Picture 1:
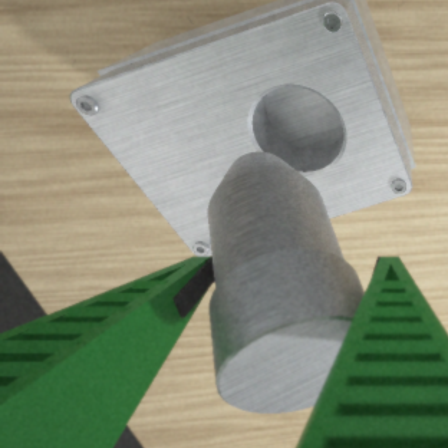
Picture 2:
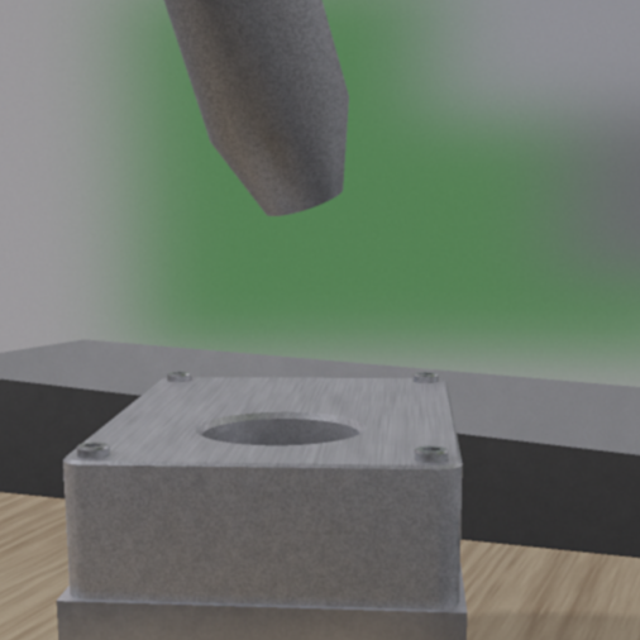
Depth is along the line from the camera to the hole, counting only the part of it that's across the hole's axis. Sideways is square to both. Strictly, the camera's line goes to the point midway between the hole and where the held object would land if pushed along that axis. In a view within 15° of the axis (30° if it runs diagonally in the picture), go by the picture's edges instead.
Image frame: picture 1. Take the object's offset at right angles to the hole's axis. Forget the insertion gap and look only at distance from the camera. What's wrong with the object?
Too close to the camera.
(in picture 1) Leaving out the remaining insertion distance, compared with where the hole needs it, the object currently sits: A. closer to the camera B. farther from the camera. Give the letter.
A
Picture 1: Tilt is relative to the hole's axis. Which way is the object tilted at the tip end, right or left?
Left
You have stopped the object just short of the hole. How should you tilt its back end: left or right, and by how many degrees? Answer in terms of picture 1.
Left, 20°
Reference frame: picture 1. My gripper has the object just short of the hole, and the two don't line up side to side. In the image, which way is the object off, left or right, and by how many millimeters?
Left, 5 mm
